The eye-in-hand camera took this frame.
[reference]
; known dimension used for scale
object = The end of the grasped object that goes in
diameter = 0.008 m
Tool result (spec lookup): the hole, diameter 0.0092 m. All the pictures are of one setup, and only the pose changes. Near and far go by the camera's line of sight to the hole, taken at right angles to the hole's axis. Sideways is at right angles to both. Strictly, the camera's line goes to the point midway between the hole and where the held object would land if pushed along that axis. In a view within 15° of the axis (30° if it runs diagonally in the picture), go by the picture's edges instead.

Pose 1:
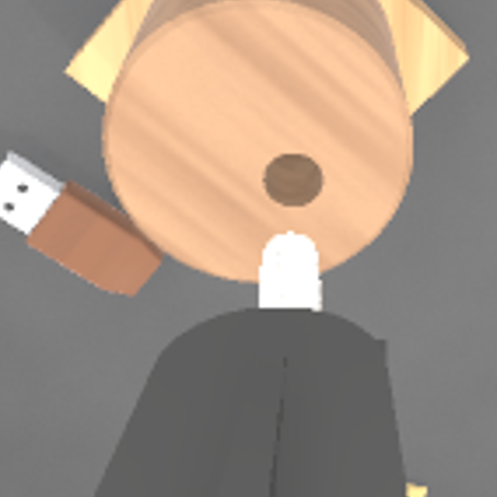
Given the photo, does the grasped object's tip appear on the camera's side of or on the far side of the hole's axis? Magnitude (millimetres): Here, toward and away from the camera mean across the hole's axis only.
Far side, 3 mm
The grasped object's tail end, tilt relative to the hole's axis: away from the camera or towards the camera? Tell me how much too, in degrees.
Away, 1.6 degrees
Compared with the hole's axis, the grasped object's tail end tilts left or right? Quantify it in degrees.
Right, 0.6 degrees

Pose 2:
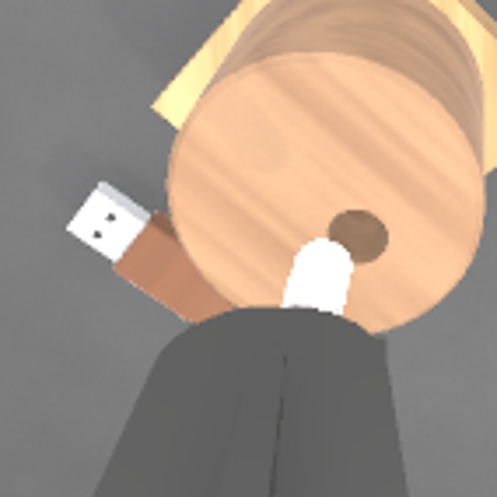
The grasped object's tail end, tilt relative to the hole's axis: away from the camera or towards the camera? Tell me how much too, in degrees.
0.0 degrees
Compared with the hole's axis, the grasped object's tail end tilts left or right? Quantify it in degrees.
0.0 degrees

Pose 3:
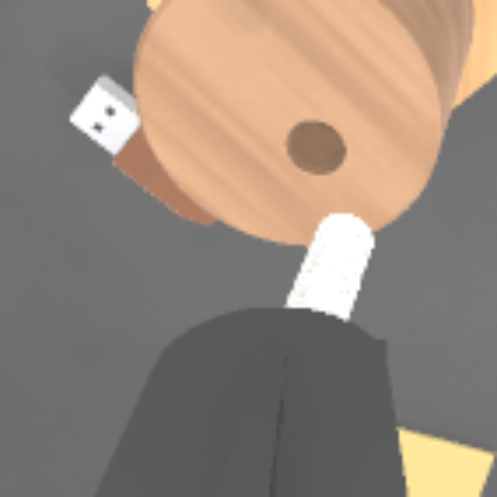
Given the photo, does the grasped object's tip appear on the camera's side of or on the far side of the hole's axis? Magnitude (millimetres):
Far side, 1 mm
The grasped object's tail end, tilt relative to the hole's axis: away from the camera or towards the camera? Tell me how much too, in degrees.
Away, 1.9 degrees
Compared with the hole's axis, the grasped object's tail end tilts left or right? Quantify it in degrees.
Right, 0.9 degrees

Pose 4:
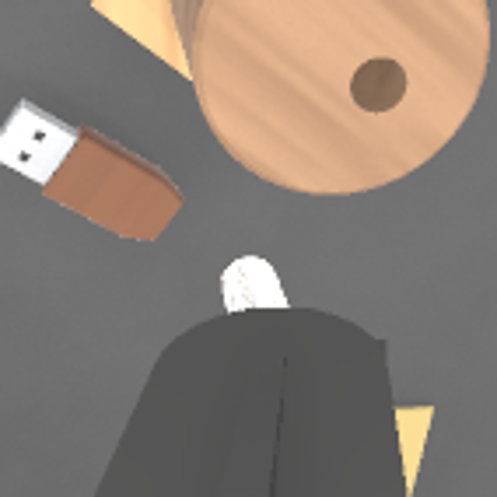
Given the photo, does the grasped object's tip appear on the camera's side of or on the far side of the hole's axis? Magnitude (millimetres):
Far side, 8 mm
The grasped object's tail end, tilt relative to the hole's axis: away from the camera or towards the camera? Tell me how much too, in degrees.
Towards, 4.6 degrees
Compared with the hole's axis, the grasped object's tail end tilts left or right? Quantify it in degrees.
Right, 1.9 degrees

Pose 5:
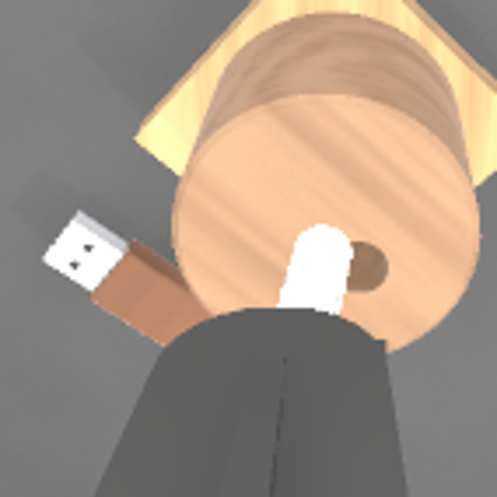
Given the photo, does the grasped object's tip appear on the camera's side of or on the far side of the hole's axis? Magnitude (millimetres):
Camera's side, 9 mm
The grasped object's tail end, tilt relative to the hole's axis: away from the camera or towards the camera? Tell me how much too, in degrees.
Away, 4.1 degrees
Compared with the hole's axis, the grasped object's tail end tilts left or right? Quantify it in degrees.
Left, 5.3 degrees

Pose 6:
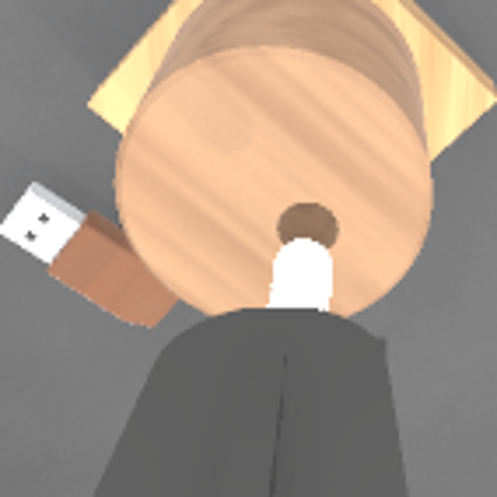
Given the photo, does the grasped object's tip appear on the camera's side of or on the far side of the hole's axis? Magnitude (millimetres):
0 mm
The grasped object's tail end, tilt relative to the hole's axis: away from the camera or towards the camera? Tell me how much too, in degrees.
0.0 degrees
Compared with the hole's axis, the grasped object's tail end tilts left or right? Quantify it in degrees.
0.0 degrees

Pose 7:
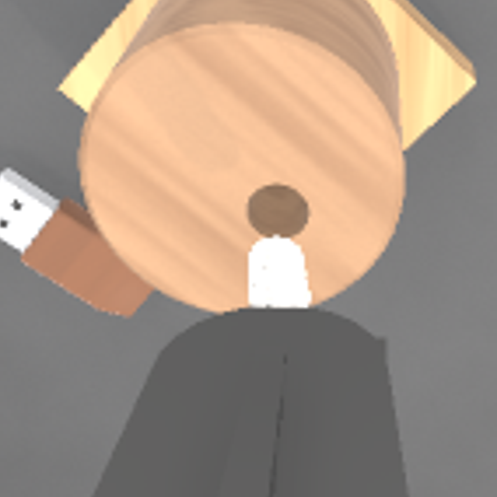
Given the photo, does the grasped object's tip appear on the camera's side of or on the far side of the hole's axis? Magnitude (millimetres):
Far side, 3 mm
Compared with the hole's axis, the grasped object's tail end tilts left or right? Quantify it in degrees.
Right, 7.6 degrees

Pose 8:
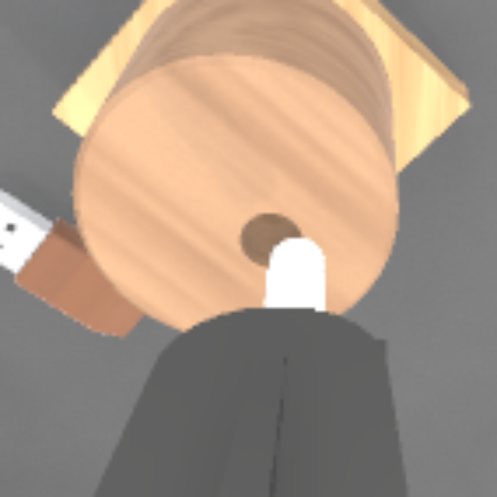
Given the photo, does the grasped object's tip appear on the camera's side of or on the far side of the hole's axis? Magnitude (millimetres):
Camera's side, 1 mm
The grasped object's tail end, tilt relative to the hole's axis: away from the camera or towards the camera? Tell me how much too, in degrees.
0.0 degrees
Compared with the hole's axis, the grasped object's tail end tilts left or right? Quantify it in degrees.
Right, 1.4 degrees
